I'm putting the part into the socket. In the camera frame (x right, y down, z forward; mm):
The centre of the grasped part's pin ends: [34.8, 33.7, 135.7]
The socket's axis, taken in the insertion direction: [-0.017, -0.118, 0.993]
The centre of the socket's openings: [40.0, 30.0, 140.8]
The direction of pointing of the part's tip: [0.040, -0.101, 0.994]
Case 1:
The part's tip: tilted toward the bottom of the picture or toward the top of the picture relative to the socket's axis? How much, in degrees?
Down, 1°

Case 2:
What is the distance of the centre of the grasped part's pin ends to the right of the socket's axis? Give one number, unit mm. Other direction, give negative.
-5.3

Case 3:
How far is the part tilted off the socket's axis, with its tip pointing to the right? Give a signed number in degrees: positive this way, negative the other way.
3

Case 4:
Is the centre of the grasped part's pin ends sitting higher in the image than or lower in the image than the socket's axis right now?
Lower
